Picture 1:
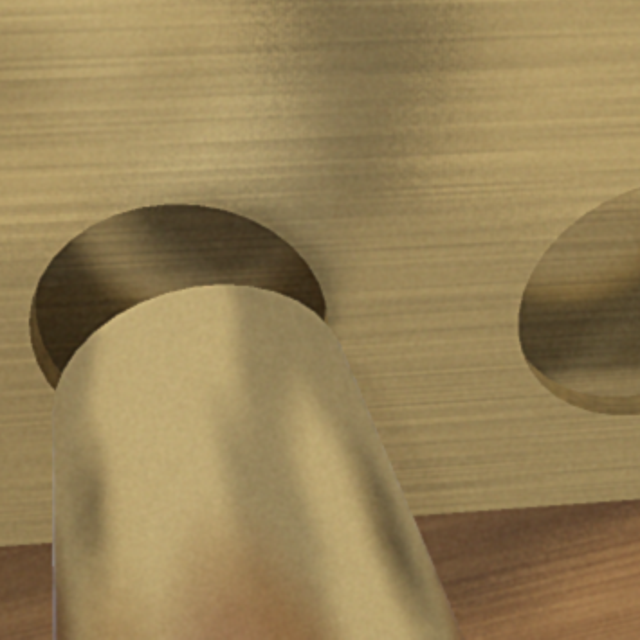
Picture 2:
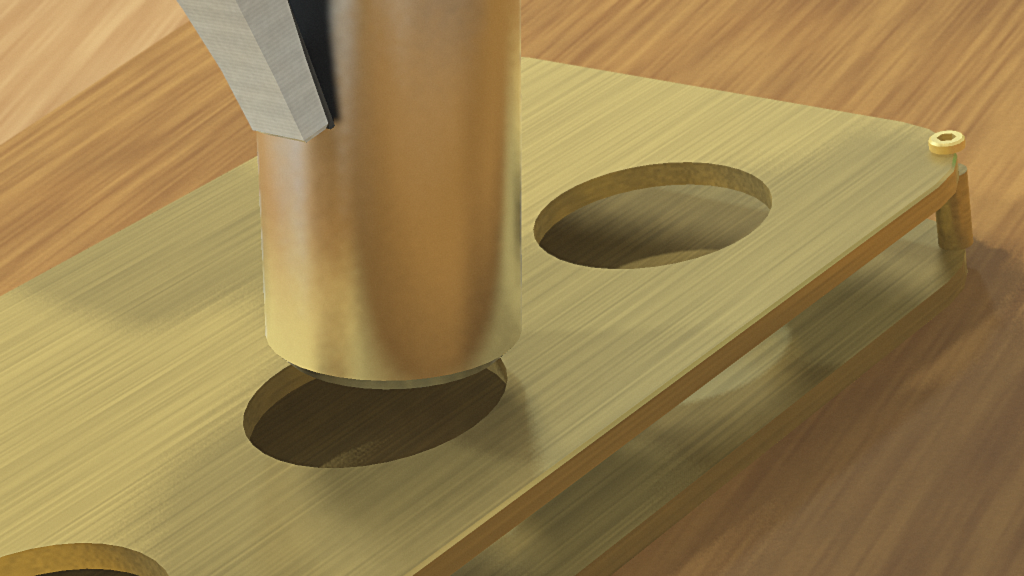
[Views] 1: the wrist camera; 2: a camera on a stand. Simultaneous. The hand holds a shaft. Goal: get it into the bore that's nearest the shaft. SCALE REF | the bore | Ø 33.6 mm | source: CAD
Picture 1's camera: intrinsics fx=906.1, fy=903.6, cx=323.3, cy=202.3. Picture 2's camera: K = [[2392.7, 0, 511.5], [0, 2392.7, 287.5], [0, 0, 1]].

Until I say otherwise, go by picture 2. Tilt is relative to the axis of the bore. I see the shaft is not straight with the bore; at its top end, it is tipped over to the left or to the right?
It is tipped to the right.
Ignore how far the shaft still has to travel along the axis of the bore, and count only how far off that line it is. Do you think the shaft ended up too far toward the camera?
Yes
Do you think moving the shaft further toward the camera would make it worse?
Yes
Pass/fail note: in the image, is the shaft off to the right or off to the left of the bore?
Off to the right
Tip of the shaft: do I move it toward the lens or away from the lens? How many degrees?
Away from the lens, 3°
